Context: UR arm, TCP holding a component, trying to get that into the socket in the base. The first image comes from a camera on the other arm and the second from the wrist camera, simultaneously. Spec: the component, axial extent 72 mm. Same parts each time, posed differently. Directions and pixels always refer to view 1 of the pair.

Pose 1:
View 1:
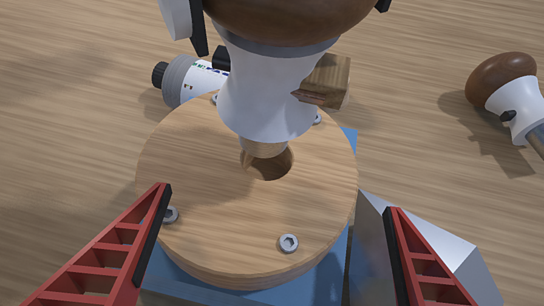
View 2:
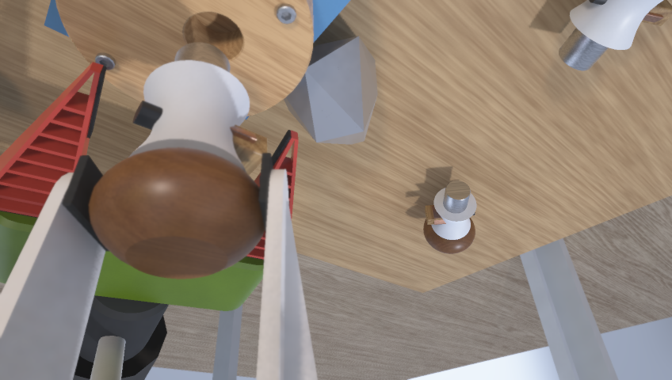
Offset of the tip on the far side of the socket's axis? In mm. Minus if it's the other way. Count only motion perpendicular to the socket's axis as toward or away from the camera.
-0.9
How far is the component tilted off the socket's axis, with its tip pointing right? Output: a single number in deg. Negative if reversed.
-2.6
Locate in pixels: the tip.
(263,138)
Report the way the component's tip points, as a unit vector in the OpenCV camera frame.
[-0.09, 0.58, 0.81]

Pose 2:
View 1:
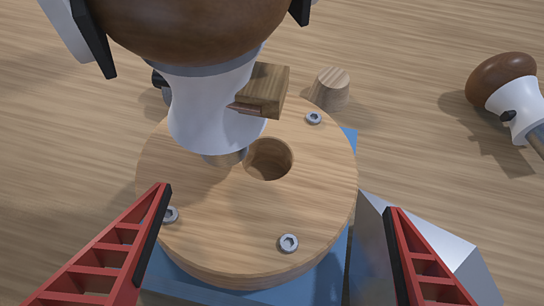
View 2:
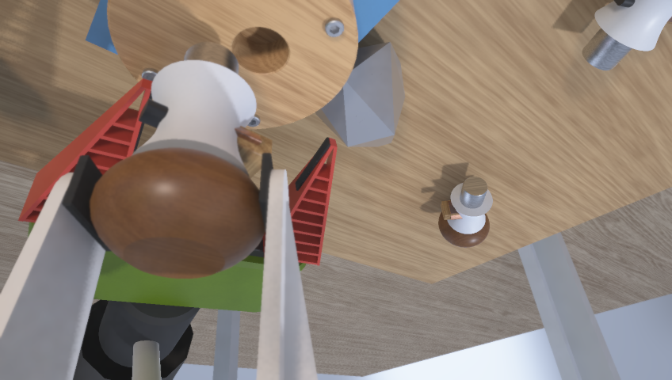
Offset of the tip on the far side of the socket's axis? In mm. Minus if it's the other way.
-1.7
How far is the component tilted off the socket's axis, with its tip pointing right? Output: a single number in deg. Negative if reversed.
+2.2
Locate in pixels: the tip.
(224,147)
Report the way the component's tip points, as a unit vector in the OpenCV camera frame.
[-0.01, 0.57, 0.82]

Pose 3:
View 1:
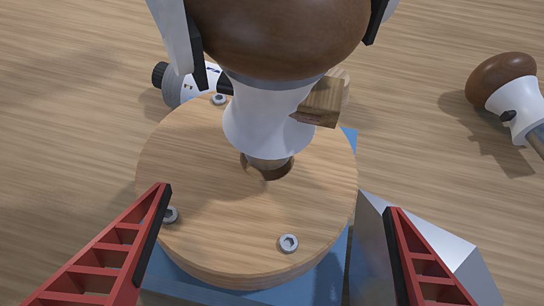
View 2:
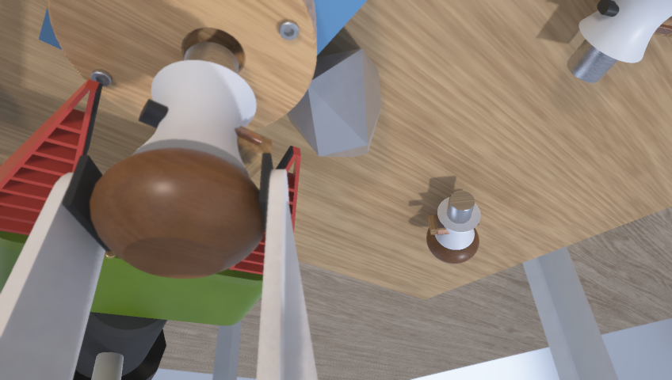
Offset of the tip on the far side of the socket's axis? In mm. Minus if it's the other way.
0.0
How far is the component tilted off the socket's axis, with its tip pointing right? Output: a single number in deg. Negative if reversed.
0.0
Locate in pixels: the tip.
(267,151)
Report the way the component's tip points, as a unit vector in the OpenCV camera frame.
[-0.05, 0.56, 0.83]
